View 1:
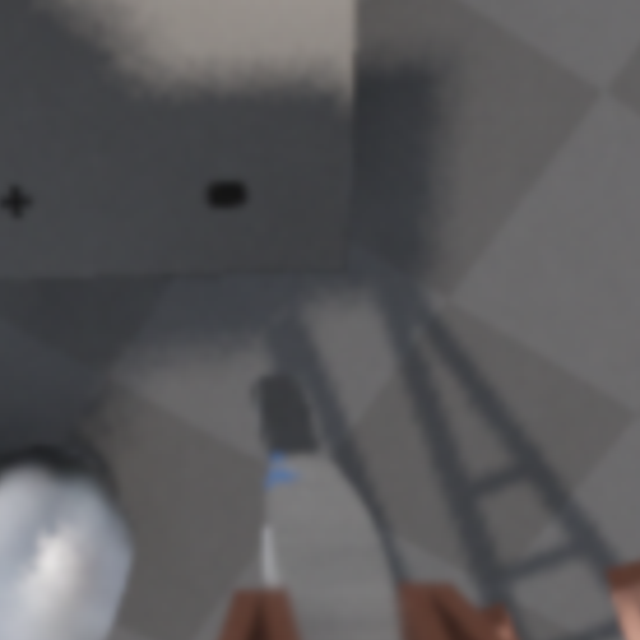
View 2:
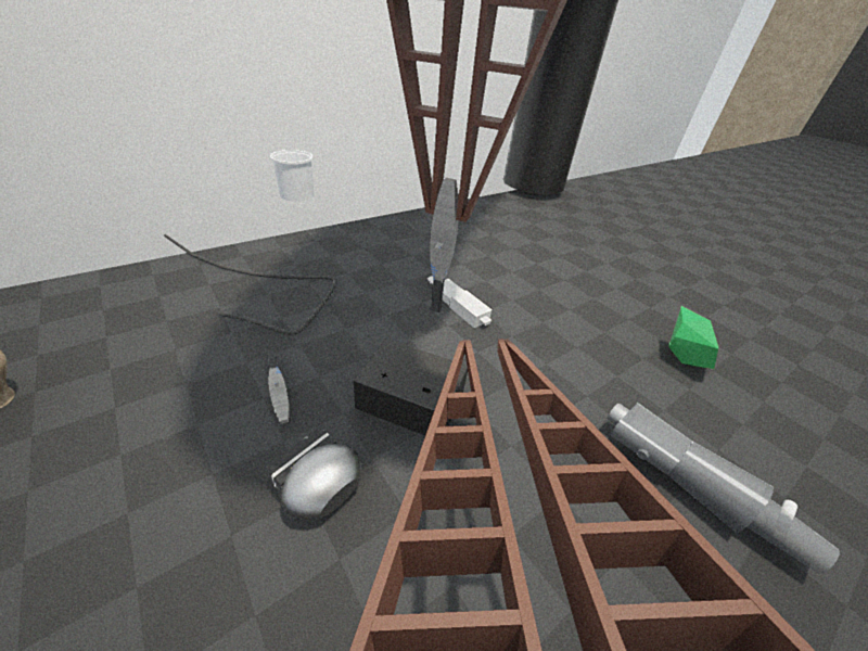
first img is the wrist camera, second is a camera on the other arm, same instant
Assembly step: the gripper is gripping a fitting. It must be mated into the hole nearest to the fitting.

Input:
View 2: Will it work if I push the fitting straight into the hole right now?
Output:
Yes. It's lined up and straight, so slide it straight in.
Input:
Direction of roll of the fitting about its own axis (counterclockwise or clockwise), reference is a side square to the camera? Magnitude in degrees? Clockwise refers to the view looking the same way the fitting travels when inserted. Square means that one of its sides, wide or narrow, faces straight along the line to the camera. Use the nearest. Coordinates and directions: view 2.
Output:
Can't tell exactly from this view: somewhere between 40 degrees clockwise and 3 degrees clockwise. I'd look again from closer, or from another side.
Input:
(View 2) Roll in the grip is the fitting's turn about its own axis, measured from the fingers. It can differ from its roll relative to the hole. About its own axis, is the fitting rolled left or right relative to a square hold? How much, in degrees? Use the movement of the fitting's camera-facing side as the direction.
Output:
Can't tell exactly from this view: probably between 16 degrees left and 13 degrees right. A closer look or another angle would help.
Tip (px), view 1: (276, 389)
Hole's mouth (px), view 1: (226, 194)
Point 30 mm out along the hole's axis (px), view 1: (256, 313)
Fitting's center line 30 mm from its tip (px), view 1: (325, 582)
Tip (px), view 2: (435, 310)
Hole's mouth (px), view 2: (426, 390)
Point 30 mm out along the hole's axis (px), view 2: (432, 340)
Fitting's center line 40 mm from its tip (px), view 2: (446, 207)
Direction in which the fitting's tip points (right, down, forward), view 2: [-0.09, 0.78, 0.63]
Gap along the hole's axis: 45.4 mm
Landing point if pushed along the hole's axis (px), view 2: (426, 390)
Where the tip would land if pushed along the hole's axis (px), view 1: (226, 194)
